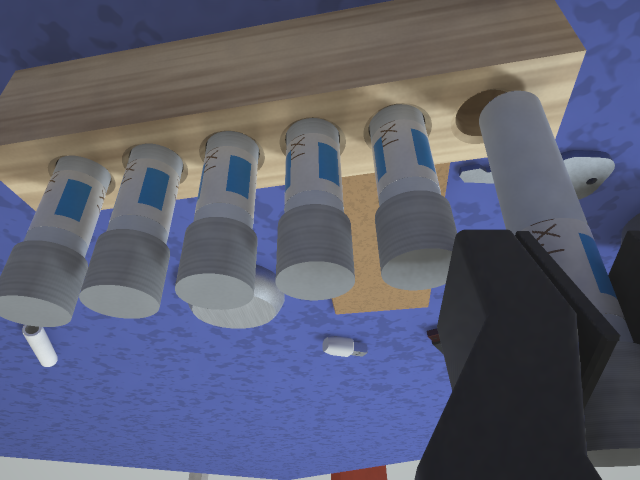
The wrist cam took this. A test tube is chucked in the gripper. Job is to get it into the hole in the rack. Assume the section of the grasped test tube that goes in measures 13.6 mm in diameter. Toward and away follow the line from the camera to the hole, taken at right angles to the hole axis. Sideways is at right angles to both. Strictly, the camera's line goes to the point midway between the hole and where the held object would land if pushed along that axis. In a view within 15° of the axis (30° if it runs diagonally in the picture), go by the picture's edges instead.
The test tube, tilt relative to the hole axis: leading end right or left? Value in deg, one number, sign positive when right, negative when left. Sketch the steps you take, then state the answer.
Leading end at (508, 112)
50 mm back along its center line: (570, 308)
If it were straight, that would be at (587, 308)
The difference has a component of 15.7 px left
At about 6.67 px/mm, that's 15.7 / 6.67 = 2.4 mm
Its back end leans asin(2.4 / 50) = 3° that way, so its leading end points right
=> 3

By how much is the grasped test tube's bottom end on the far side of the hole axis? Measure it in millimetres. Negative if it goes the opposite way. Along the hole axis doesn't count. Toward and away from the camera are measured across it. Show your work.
Leading end at (508, 112), hole at (486, 117)
Gap along the axis ≈ 3.0 mm
Pushed straight in, it lands at (505, 104)
Its miss has a component of 5.0 px towards the camera
Scale that way ≈ 3.0 px/mm
Offset = 5.0 / 3.0 = 1.7 mm
=> -1.7
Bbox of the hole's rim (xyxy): [456, 93, 517, 139]
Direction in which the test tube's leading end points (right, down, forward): [0.03, -0.83, 0.56]
